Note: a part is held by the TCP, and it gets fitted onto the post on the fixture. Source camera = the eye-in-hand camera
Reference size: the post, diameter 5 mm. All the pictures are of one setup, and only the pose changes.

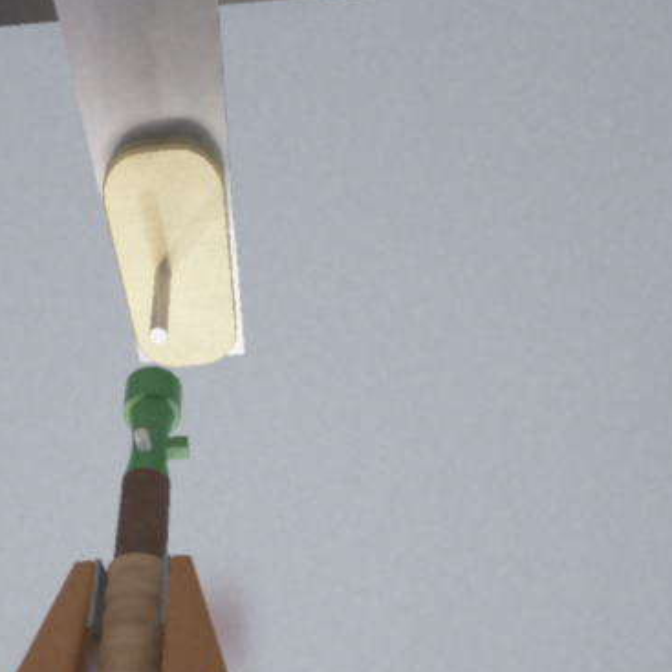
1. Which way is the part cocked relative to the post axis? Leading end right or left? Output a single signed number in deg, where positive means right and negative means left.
0

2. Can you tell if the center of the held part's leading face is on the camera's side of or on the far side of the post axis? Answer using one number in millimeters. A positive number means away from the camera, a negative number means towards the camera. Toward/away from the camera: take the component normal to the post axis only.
0.0
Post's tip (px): (158, 335)
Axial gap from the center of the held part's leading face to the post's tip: 20.5 mm

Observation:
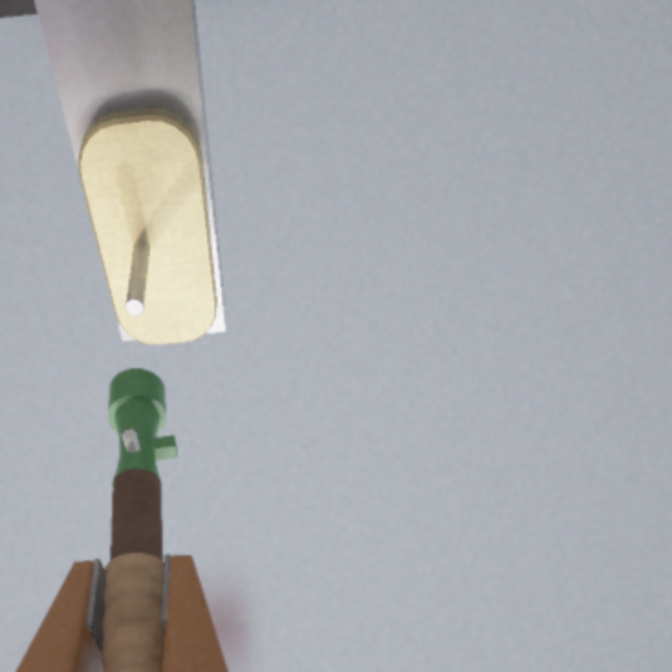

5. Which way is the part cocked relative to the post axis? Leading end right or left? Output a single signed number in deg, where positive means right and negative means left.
-4

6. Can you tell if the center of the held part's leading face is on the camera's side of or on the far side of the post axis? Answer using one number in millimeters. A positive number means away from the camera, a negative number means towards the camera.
3.6
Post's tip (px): (134, 308)
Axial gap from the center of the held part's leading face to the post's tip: 27.5 mm

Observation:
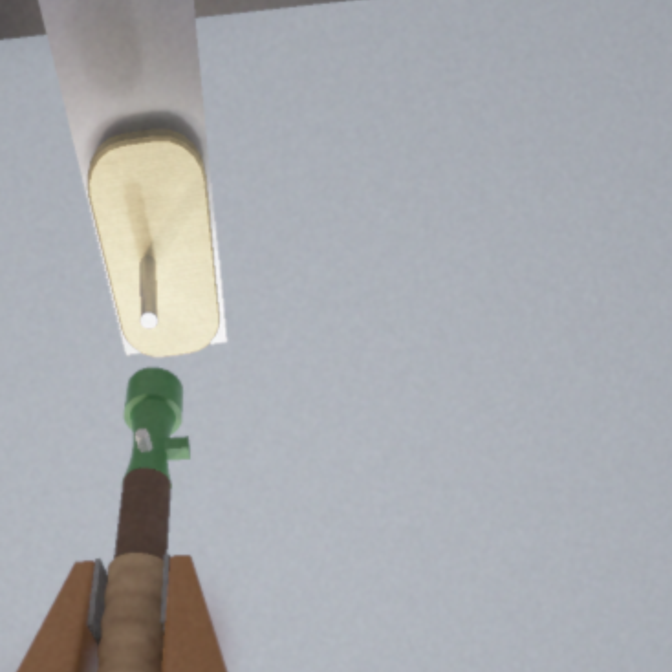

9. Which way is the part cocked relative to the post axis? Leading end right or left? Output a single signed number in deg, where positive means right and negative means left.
4

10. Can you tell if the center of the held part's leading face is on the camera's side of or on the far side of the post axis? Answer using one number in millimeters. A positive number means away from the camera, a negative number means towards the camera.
-0.3
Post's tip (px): (149, 321)
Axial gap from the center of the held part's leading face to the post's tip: 28.8 mm

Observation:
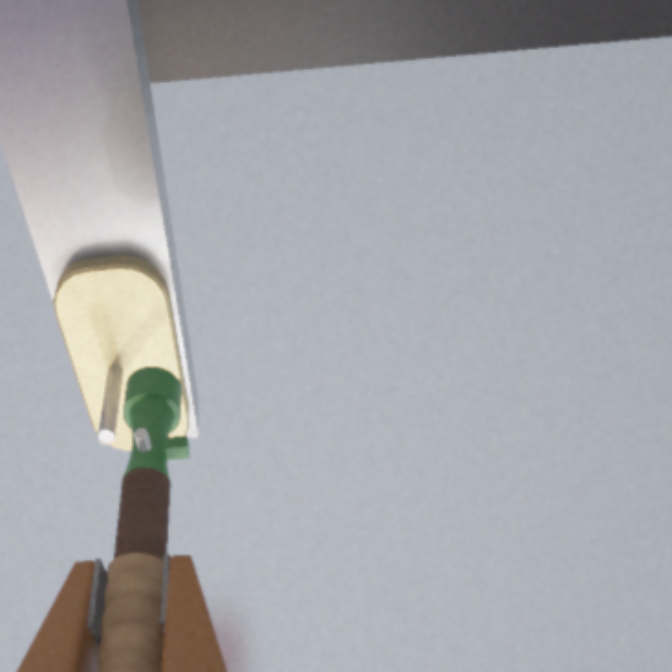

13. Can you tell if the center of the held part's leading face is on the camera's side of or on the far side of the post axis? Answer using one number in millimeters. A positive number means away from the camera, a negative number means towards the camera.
-24.1
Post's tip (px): (106, 436)
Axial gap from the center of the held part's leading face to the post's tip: 7.2 mm

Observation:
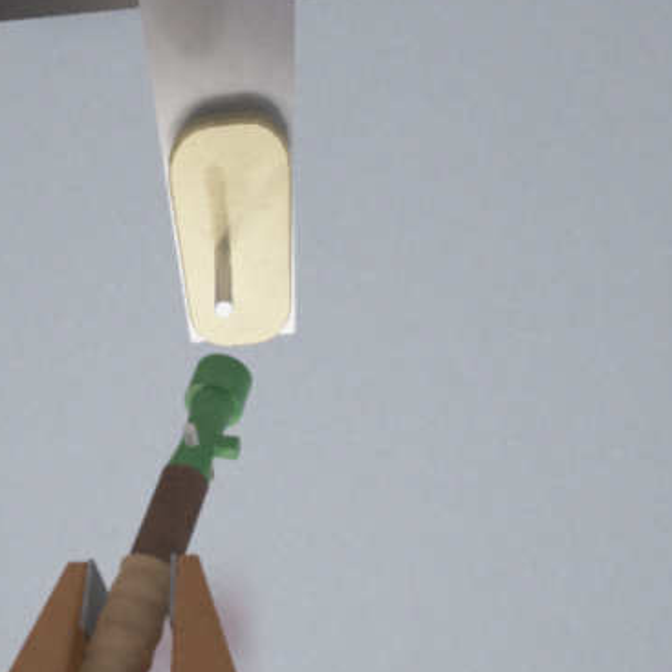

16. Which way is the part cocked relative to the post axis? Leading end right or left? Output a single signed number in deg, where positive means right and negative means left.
16

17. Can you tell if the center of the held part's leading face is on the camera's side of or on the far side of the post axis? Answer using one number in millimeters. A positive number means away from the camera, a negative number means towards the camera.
-2.9
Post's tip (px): (223, 309)
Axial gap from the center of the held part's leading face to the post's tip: 30.2 mm
